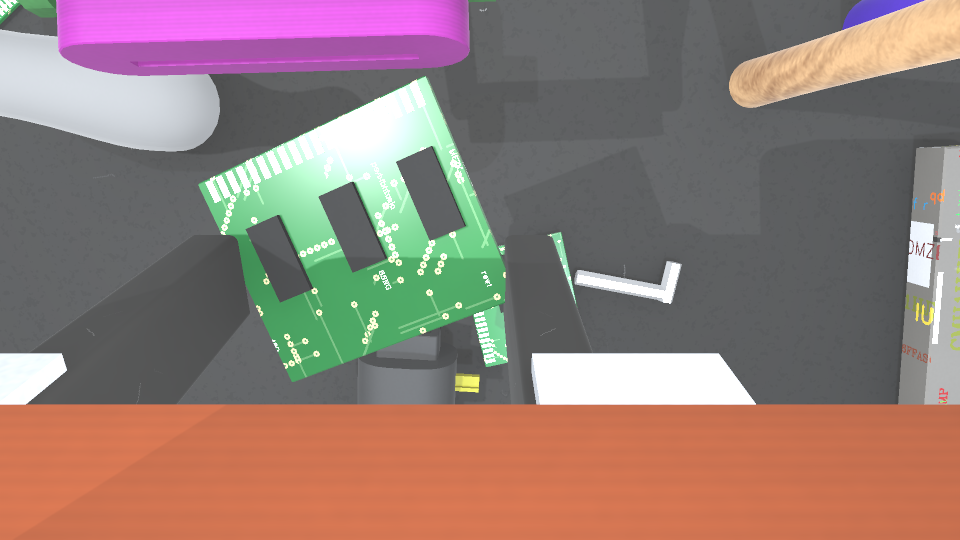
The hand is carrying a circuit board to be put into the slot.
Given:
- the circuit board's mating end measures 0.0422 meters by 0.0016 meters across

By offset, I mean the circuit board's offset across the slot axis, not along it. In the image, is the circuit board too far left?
No

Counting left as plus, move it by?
4.4 mm

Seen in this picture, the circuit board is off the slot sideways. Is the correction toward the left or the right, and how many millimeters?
Toward the left, 4.4 mm

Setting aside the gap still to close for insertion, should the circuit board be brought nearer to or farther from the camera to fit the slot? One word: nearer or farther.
nearer

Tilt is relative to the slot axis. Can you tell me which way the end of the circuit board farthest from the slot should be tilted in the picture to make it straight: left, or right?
Left
